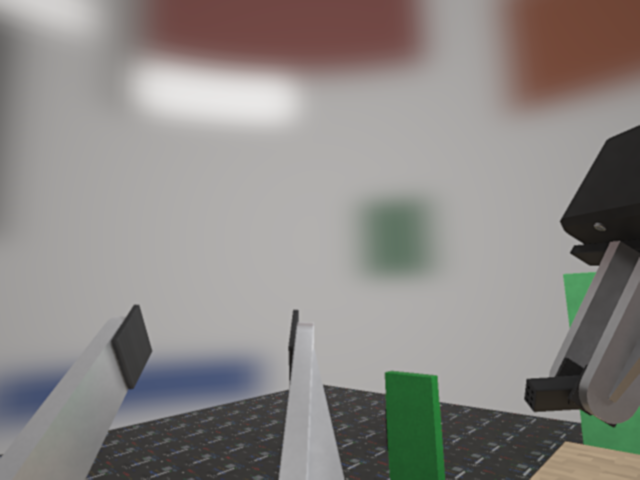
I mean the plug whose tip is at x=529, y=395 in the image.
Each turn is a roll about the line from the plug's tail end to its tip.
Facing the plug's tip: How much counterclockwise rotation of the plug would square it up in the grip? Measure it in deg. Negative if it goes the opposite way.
21.0

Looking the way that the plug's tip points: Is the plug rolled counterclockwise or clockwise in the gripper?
counterclockwise

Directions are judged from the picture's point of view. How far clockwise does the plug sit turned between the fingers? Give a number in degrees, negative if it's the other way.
21.0

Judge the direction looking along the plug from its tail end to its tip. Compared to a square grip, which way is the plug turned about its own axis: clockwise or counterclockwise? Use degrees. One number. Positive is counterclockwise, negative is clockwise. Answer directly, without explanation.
21.0
